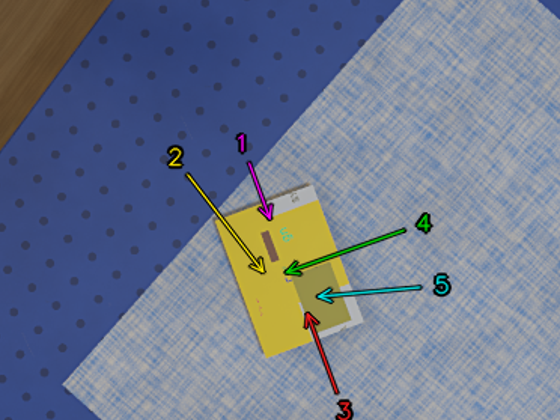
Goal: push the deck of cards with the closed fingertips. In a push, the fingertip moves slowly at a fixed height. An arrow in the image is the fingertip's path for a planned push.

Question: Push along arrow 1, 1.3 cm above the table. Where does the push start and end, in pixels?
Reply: From (249, 162) to (269, 218)

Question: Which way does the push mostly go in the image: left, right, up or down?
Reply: down

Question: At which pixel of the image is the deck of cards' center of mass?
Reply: (290, 270)

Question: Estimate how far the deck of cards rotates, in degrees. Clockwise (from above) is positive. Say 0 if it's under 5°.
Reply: 0
